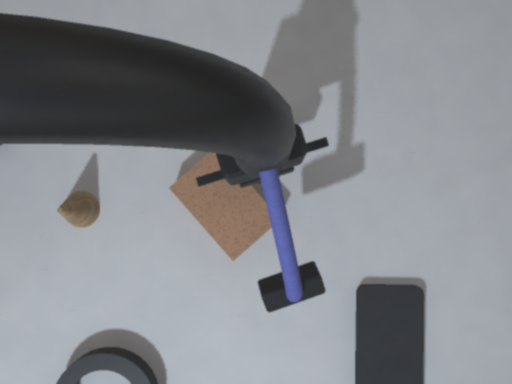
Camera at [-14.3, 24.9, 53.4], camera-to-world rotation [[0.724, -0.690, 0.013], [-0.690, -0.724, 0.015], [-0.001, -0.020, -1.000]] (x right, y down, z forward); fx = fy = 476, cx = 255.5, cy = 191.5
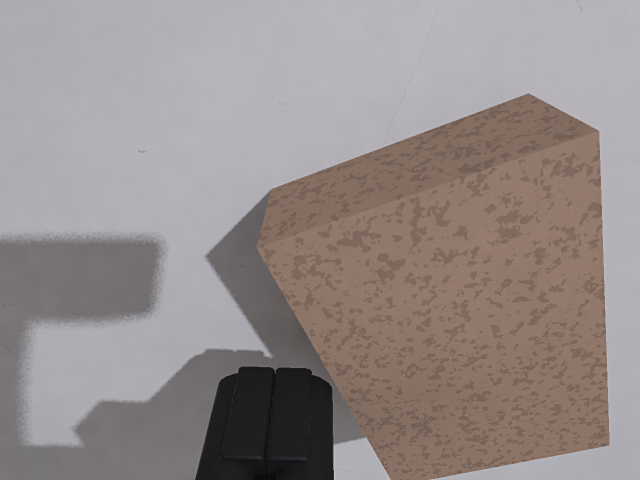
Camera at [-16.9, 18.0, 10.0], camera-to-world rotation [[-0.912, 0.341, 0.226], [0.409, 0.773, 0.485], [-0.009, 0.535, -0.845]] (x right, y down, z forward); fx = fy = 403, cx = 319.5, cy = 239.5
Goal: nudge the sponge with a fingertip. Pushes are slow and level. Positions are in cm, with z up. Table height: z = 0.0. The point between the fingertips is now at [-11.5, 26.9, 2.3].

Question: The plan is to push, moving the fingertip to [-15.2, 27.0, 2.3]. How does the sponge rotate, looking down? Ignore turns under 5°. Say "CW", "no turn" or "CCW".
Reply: no turn

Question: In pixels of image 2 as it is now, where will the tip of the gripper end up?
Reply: [395, 362]

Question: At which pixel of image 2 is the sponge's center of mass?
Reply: [449, 324]

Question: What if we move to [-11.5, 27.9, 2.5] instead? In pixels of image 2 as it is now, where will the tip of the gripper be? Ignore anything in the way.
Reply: [291, 420]

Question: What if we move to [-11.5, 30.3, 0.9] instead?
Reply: [323, 416]
